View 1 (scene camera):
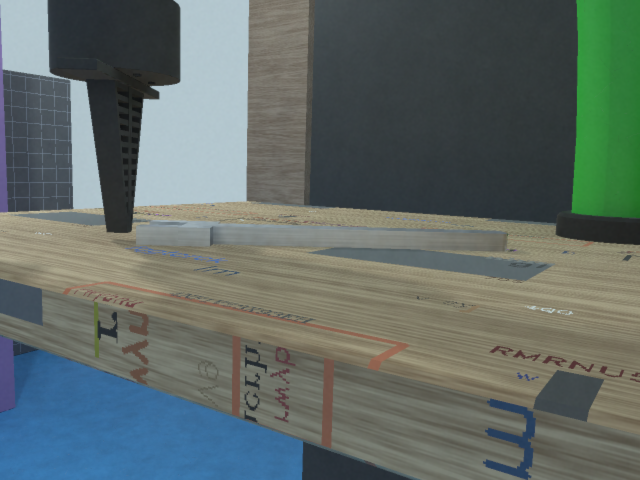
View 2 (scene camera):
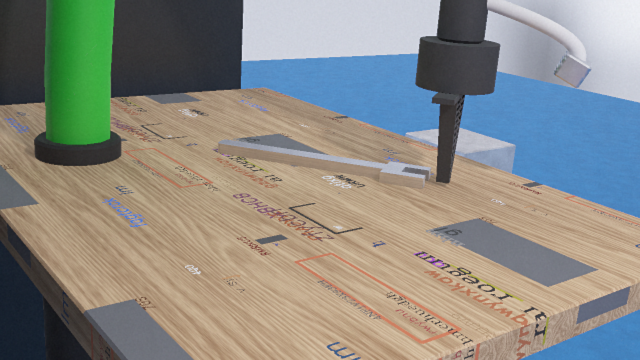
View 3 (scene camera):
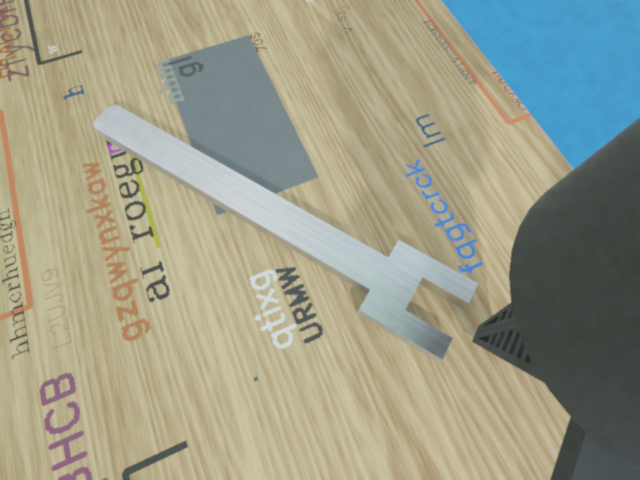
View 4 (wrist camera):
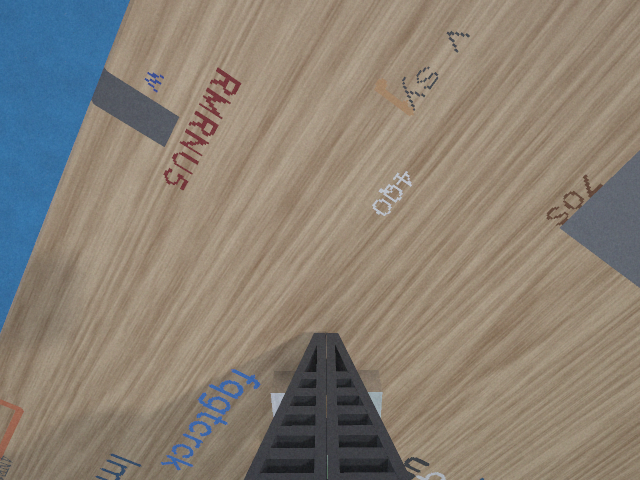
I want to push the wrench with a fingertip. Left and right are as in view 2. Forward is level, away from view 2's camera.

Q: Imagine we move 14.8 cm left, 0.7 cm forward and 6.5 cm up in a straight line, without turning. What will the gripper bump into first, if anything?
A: Nothing
